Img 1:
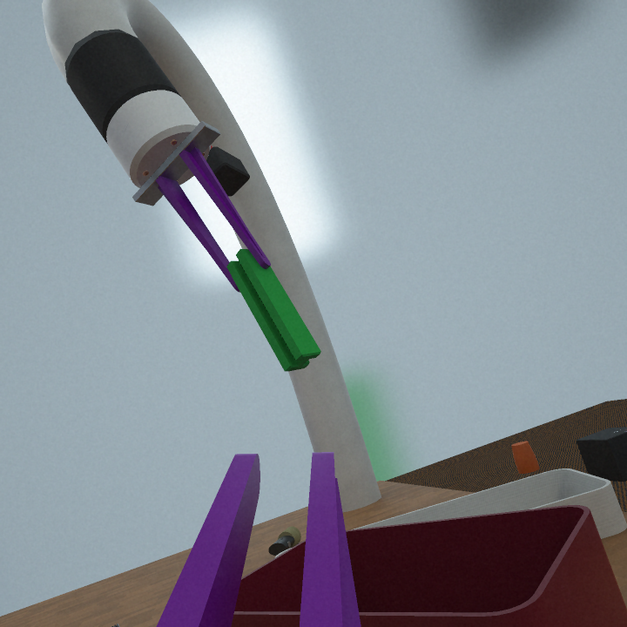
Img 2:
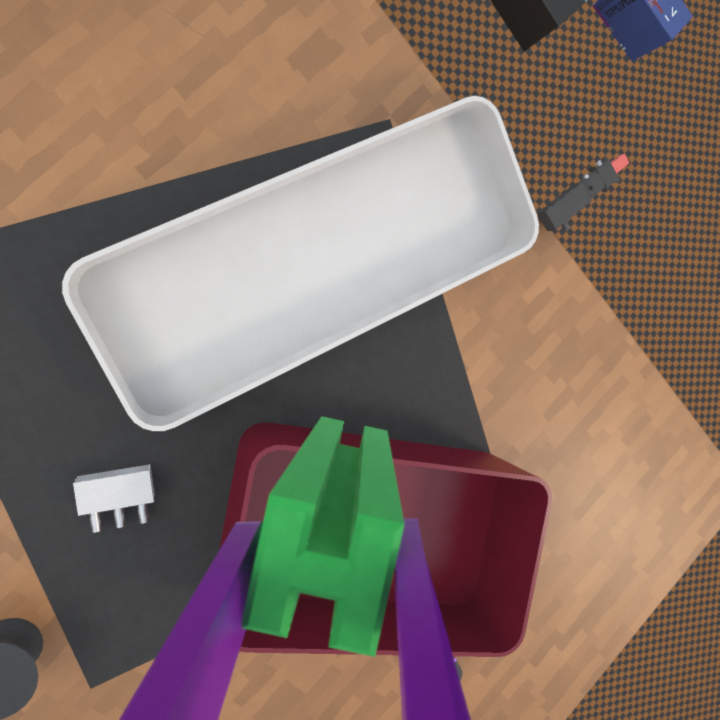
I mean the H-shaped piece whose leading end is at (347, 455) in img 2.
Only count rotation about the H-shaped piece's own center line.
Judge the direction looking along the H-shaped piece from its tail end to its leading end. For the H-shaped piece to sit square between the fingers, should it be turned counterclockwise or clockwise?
counterclockwise

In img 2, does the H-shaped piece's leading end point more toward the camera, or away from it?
away

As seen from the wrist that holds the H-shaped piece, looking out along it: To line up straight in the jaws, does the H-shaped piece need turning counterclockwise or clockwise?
counterclockwise
